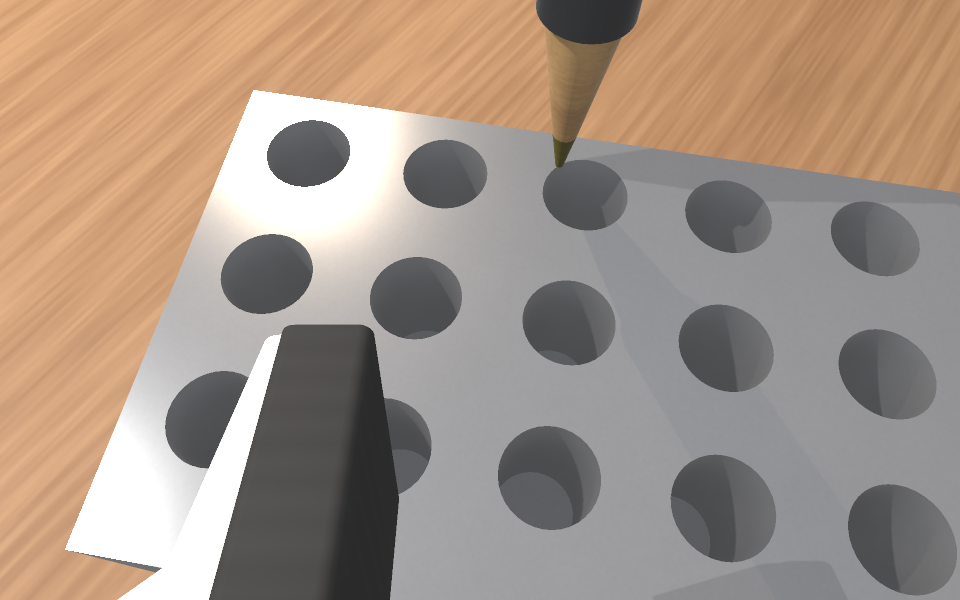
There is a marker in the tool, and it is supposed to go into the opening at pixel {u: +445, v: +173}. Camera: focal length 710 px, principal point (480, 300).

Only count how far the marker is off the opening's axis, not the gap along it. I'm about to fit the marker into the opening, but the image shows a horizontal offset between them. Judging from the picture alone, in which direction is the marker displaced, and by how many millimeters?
Right, 22.5 mm.

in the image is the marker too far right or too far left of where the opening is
too far right

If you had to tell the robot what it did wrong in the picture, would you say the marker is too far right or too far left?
I'd say it's too far right.

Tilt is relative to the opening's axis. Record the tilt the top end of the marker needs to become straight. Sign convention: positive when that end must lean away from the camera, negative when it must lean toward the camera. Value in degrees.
-2°

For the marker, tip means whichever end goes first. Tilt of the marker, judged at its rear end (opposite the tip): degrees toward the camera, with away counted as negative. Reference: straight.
-2°

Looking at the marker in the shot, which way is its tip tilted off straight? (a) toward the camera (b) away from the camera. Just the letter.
a

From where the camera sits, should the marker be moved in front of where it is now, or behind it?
in front

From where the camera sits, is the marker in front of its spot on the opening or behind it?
behind

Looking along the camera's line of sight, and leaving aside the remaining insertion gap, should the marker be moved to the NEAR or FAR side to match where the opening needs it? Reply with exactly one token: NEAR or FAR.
NEAR
